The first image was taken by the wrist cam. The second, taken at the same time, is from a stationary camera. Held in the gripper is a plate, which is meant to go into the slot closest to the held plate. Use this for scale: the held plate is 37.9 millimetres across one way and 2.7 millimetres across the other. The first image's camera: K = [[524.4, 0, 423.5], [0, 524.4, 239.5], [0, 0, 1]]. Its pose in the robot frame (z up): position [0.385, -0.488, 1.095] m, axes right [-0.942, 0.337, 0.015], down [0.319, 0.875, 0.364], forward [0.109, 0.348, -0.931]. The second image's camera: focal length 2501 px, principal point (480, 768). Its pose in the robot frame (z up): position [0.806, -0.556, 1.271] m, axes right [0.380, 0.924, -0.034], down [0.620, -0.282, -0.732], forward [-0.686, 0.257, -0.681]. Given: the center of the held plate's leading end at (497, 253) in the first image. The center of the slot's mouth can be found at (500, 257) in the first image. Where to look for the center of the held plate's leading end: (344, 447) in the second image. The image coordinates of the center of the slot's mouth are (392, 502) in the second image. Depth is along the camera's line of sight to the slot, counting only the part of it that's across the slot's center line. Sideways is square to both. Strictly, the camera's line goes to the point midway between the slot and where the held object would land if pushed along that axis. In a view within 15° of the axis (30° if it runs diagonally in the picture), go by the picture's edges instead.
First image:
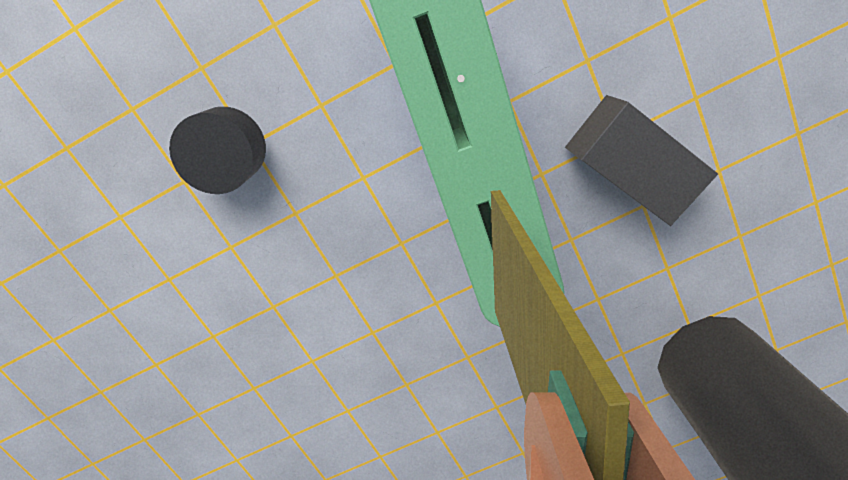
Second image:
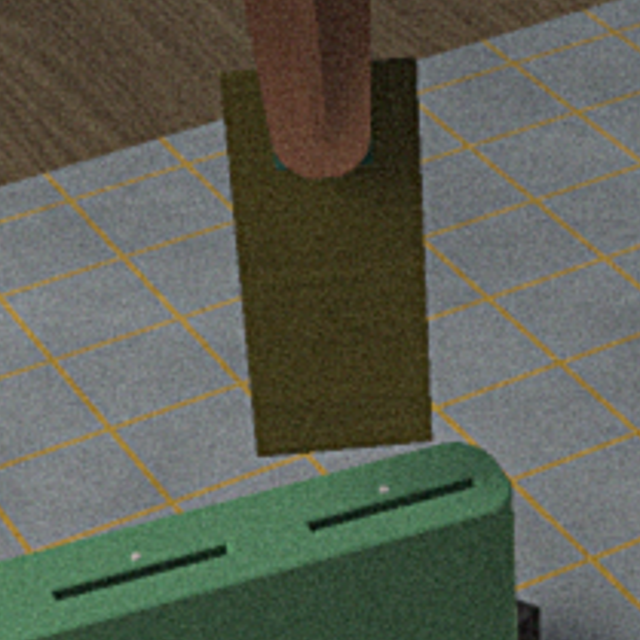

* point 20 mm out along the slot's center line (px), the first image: (511, 284)
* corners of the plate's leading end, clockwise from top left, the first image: (490, 190), (500, 189), (503, 310), (494, 311)
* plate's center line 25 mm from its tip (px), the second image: (337, 347)
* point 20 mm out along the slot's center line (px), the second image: (387, 428)
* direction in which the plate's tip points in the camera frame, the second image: [0.02, 0.75, 0.66]
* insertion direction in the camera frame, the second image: [0.03, 0.73, 0.68]
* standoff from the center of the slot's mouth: 18.9 mm
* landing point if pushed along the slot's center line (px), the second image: (350, 517)
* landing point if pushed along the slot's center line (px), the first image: (488, 230)
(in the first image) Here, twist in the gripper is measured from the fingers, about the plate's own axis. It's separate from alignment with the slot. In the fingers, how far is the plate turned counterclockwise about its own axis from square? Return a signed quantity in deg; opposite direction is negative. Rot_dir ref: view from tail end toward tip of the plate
4
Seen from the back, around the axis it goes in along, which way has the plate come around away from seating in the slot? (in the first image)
Clockwise
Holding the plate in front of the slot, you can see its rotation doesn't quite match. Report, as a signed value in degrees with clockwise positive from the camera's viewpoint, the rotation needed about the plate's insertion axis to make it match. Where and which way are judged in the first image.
-15 degrees
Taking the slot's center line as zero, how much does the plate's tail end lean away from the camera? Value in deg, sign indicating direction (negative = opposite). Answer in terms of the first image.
1
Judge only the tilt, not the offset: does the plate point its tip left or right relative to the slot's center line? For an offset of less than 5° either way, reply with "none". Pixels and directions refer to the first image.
none
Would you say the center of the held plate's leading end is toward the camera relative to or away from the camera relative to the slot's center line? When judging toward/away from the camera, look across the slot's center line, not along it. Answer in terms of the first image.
toward
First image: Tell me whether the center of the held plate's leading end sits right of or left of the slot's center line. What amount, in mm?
0.6 mm left
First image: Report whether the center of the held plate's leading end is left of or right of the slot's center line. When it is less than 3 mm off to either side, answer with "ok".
ok
